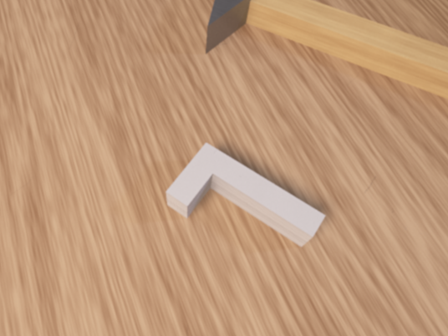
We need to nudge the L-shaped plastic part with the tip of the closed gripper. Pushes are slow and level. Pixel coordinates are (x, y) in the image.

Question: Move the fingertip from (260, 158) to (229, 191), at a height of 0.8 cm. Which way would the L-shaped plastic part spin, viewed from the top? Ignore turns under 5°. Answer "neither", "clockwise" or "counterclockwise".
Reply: counterclockwise
